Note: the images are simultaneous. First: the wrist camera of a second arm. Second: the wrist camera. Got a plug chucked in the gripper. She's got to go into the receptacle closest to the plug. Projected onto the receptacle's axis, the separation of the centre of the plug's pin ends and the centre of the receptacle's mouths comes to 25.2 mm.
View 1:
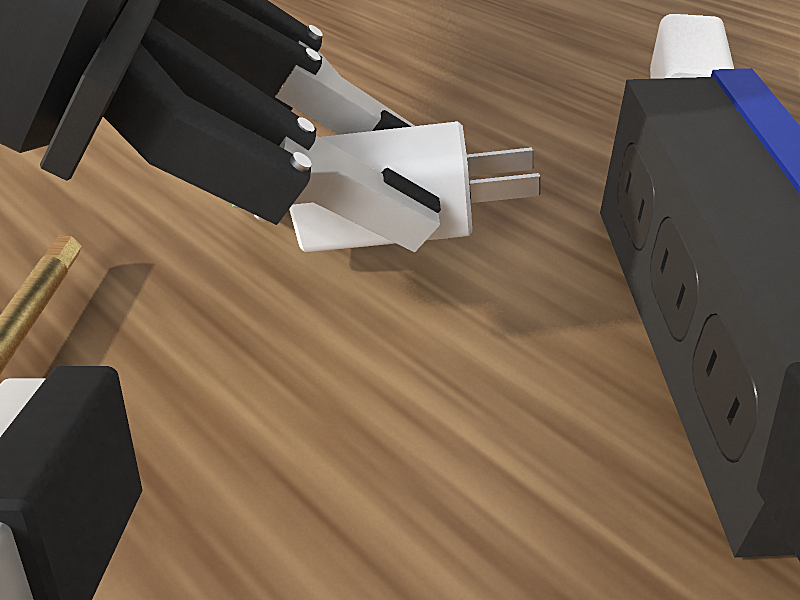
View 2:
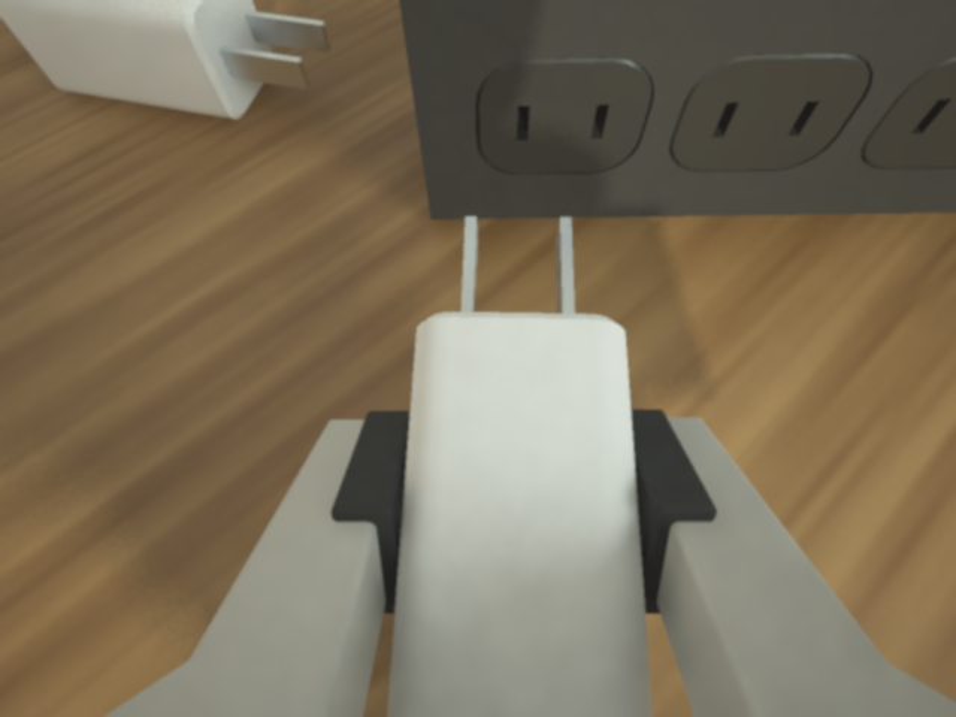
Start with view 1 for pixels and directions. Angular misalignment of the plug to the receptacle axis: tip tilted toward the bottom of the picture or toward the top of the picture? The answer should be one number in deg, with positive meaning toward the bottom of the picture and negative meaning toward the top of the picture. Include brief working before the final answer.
Tip at [536, 171]
30 mm back along its center line: [426, 182]
If it were straight, that would be at [426, 174]
The difference has a component of 7.9 px toward the bottom of the picture
At about 3.71 px/mm, that's 7.9 / 3.71 = 2.1 mm
Its rear end leans asin(2.1 / 30) = 4° that way, so its tip points toward the top of the picture
Final answer: -4

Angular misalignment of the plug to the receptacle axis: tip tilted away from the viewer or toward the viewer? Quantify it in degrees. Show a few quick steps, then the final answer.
If it were straight, the plug would be seen about 79° from end-on
It's seen about 83° from end-on
Its rear end leans 83 - 79 = 4° away from the viewer, so its tip points toward the viewer
Final answer: Toward, 4°

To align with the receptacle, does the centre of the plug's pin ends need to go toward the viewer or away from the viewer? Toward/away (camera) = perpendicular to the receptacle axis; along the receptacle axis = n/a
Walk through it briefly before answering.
View 1: tip at [536, 171], receptacle at [634, 196]
View 2: tip at [517, 228], receptacle at [561, 123]
Let g be the gap along the axis, d the offset away from view 1's camera, and s the offset downward in view 1
s ≈ -7.6 mm
In view 1 it looks 25.4 mm out along the axis: 0.95 g + 0.31 d + 0.01 s = 25.4
In view 2 it looks -7.4 mm across the axis (right is positive): -0.92 d + 0.4 s = -7.4
Solving: g = 25.3 mm, d = 4.7 mm
Final answer: Toward
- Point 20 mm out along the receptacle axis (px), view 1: [560, 198]
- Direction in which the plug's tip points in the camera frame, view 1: [0.99, -0.10, -0.08]
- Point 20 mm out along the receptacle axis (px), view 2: [570, 215]
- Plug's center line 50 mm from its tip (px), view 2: [515, 623]
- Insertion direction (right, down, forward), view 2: [0.00, -0.89, 0.46]
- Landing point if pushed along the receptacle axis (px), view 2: [512, 105]
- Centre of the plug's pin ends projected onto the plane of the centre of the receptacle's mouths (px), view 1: [629, 168]
